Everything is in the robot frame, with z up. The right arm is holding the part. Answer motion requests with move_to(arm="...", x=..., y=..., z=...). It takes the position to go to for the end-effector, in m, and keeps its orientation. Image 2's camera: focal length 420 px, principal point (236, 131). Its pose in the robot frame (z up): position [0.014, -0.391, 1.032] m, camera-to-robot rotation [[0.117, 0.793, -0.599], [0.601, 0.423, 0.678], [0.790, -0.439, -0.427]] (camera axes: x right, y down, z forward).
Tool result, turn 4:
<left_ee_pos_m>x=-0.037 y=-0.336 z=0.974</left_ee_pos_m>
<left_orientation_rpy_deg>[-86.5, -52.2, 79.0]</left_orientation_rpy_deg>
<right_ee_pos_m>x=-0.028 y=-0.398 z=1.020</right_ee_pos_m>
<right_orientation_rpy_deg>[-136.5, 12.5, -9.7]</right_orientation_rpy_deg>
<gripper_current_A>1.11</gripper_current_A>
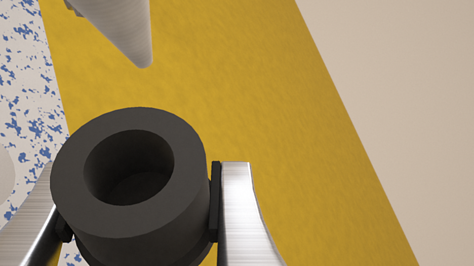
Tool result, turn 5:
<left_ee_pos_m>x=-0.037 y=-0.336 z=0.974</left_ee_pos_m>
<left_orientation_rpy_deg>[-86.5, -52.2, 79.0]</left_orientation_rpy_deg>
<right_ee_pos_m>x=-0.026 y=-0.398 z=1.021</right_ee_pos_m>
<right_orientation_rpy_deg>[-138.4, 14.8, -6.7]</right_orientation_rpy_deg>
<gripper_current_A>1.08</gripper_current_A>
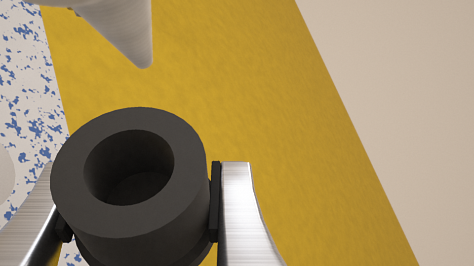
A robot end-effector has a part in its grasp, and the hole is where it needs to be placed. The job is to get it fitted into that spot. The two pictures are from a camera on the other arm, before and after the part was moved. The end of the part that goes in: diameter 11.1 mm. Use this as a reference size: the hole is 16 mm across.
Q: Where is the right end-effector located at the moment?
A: x=-0.026 y=-0.398 z=1.021
